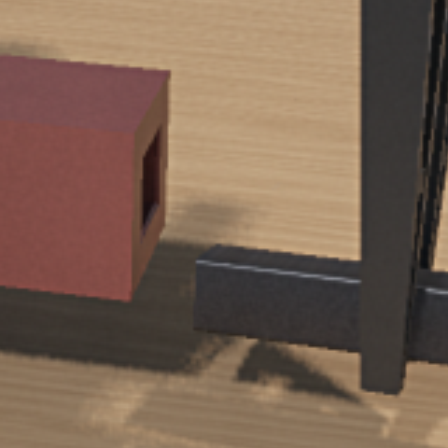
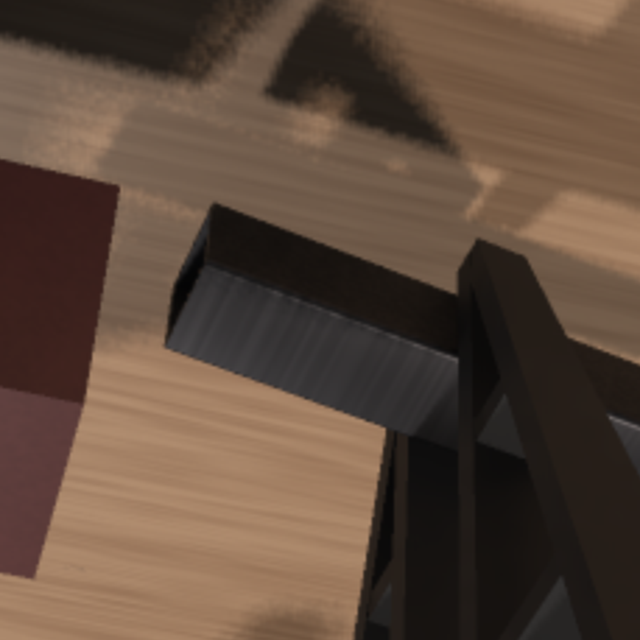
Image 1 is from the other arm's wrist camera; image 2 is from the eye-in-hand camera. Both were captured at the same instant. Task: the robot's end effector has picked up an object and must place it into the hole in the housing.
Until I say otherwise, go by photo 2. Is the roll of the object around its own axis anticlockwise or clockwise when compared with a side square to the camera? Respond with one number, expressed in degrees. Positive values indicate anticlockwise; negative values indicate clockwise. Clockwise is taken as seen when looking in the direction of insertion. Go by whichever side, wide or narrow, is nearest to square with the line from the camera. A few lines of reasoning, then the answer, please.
Across its tip, its midline runs from [167, 318] to [210, 229]
Square to the camera, that would run from [168, 329] to [209, 219]
So it's rolled about 32° anticlockwise
Answer: 32
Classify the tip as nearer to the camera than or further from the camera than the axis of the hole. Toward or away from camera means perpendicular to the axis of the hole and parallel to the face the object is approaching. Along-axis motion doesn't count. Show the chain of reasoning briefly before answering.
Photo 2: tip at [189, 274], hole at [77, 383]
Photo 1: tip at [205, 286], hole at [151, 182]
Let g be the gap along the axis, d the offset away from photo 2's camera, and s the offset downward in photo 2
s ≈ -10.8 mm
In photo 2 it looks 7.3 mm out along the axis: 1.0 g - 0.05 d = 7.3
In photo 1 it looks 13.1 mm across the axis (down is positive): 0.92 d - 0.4 s = 13.1
Solving: g = 7.8 mm, d = 9.5 mm
Answer: Further
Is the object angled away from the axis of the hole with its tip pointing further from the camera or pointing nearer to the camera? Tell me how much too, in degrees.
Nearer, 3°
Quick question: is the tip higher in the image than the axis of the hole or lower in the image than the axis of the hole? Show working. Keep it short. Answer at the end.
Tip at [189, 274], hole at [77, 383]
Gap along the axis ≈ 7.8 mm
Pushed straight in, it lands at [99, 254]
Its miss has a component of 130.3 px toward the top of the picture
Scale that way ≈ 12.08 px/mm
Offset = 130.3 / 12.08 = 10.8 mm
Answer: Higher
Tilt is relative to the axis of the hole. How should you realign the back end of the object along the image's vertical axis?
Tilt it up
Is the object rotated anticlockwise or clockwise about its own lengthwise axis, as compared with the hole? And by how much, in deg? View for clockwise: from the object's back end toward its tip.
Clockwise, 13°
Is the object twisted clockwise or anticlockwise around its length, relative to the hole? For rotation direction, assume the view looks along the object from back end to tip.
Clockwise
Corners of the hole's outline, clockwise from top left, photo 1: [160, 128], [158, 203], [141, 238], [143, 160]
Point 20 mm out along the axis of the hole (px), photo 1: [303, 198]
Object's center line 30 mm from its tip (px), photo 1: [428, 315]
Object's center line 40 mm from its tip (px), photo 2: [601, 427]
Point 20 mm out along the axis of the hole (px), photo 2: [317, 433]
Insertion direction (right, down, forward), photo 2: [-0.96, -0.21, -0.18]
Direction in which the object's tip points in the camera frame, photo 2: [-0.91, -0.34, -0.23]
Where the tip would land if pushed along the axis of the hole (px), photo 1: [148, 279]
